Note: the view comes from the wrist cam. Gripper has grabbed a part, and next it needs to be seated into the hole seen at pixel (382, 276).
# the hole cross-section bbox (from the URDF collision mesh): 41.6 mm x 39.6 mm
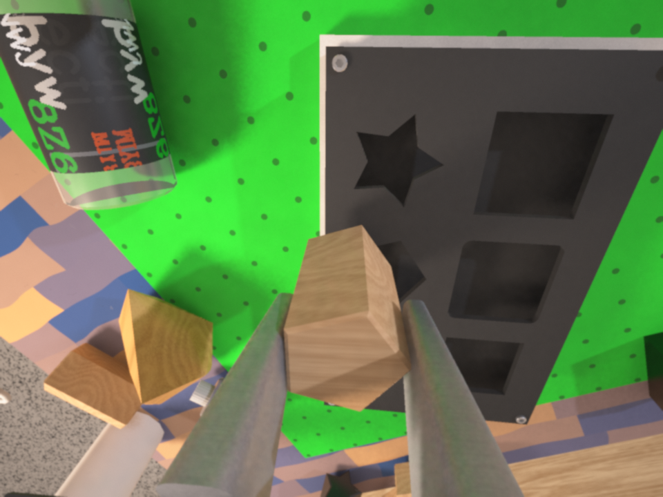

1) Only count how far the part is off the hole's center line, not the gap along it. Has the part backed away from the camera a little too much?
No
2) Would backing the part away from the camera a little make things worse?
No
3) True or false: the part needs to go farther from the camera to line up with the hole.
True
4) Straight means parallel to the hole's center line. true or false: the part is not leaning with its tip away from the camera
false
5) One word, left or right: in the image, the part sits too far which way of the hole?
left
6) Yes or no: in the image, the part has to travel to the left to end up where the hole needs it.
No
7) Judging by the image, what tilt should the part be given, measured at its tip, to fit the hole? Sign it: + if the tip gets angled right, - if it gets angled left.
3.0°
